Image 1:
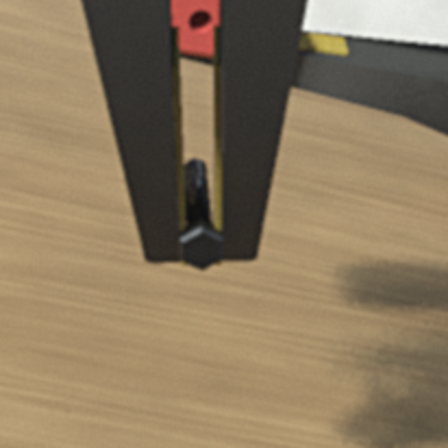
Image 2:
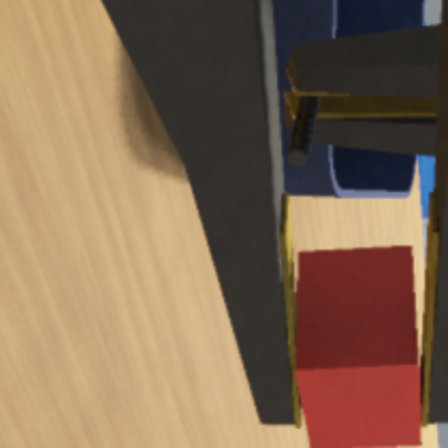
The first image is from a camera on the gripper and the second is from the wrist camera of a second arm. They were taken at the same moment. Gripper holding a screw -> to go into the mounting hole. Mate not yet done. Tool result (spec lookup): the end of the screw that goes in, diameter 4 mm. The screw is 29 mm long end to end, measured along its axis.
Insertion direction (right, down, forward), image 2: [0.02, 0.83, -0.55]
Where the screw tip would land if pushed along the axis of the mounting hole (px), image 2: (293, 319)
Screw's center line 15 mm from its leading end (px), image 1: (198, 207)
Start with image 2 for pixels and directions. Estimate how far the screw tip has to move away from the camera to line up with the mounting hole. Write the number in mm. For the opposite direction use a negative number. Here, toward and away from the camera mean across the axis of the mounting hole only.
-5
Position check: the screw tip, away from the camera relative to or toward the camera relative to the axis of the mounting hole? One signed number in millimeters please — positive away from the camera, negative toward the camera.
+5
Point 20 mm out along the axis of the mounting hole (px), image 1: (216, 66)
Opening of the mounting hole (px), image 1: (200, 21)
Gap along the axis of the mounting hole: 39 mm
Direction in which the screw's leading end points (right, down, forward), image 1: [-0.07, -0.49, 0.87]
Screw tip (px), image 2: (297, 158)
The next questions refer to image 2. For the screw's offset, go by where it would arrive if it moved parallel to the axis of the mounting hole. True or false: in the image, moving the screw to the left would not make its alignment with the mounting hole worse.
False
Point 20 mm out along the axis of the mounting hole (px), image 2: (351, 211)
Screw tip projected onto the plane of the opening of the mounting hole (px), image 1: (168, 67)
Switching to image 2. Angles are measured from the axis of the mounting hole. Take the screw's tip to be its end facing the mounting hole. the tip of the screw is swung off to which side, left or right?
left
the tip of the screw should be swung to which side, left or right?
right
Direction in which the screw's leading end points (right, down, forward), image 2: [-0.08, 0.76, -0.64]
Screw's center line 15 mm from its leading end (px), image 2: (307, 112)
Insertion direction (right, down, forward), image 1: [-0.16, -0.58, 0.80]
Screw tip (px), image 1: (195, 168)
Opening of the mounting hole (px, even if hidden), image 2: (353, 299)
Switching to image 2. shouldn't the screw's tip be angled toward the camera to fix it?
no
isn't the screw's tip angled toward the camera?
yes
